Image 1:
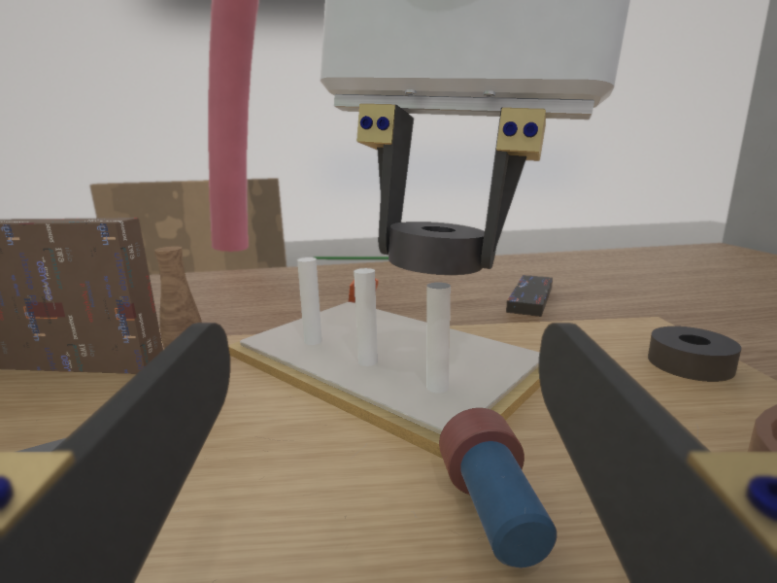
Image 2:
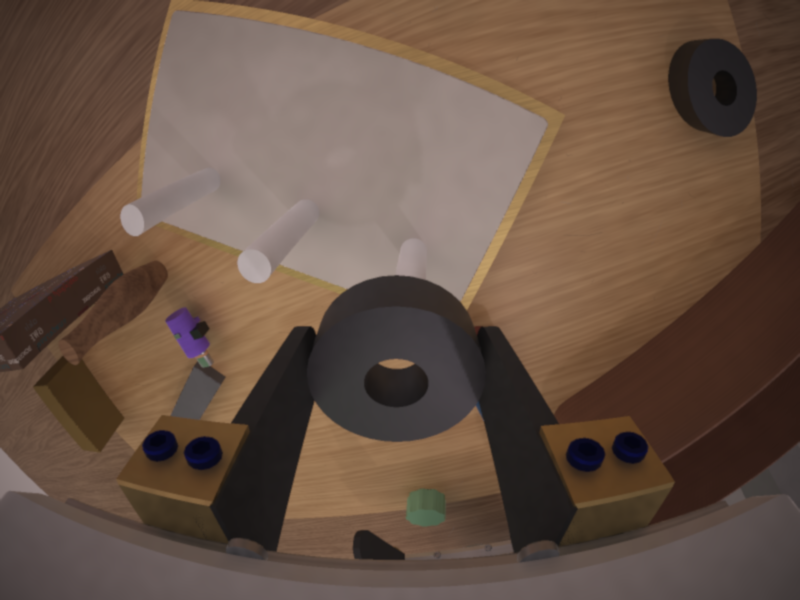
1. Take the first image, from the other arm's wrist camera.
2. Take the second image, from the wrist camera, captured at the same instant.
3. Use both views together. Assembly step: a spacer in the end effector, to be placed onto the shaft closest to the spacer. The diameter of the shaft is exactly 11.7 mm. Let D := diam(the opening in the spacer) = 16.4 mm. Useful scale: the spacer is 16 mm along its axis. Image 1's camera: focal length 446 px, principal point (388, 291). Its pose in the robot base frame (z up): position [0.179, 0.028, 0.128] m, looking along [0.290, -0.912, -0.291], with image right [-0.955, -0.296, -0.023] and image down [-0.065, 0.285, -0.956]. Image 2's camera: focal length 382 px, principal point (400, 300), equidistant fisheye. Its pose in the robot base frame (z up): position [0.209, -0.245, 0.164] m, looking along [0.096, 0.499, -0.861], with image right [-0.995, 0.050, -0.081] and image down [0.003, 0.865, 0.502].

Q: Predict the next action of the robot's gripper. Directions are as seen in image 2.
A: Swing the spacer's back end 5° left, pivoting on its leading end. Then guide it straight on.
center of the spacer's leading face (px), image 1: (435, 262)
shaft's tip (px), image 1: (438, 285)
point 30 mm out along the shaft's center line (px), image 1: (439, 224)
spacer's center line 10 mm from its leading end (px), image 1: (437, 242)
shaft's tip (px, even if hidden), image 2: (404, 321)
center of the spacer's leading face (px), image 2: (396, 346)
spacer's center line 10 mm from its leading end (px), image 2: (396, 368)
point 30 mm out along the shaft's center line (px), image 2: (396, 387)
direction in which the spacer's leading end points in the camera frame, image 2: [0.00, -0.48, 0.87]
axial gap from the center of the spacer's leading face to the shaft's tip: 11.6 mm
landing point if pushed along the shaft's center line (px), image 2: (399, 324)
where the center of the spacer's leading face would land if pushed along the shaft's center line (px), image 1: (435, 285)
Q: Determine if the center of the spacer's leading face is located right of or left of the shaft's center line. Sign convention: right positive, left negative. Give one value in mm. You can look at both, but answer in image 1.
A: -1.7
